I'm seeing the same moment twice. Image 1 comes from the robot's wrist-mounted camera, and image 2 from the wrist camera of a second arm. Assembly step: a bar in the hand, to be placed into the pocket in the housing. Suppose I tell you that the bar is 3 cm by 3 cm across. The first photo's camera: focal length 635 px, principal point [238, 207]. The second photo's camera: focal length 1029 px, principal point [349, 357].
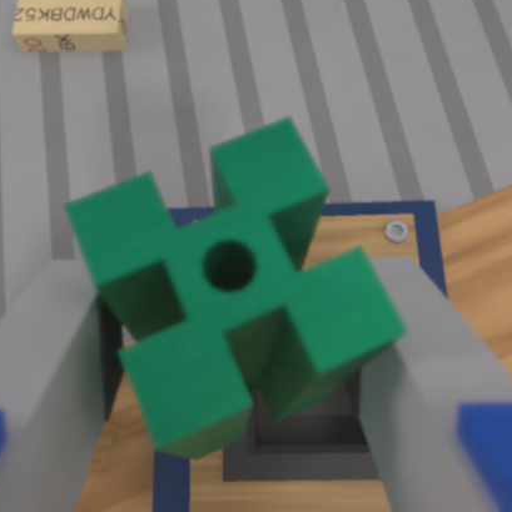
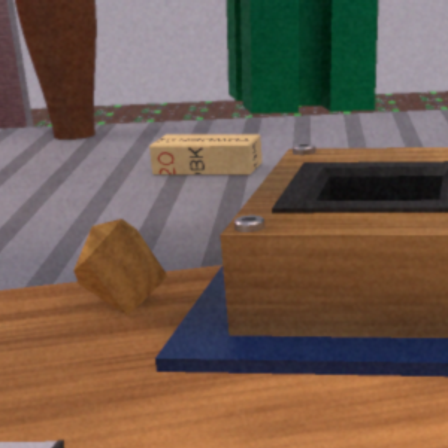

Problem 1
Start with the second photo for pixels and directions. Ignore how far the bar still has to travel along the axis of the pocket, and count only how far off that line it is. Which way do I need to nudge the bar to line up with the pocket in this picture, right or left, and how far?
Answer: Right, 20 mm
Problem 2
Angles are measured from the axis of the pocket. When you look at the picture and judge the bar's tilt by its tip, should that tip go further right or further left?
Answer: The tip should go further right.
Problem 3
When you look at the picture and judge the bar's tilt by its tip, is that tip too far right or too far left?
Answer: The tip is too far left.
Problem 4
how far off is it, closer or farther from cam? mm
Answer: farther, 4 mm
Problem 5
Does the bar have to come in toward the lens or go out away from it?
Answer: in
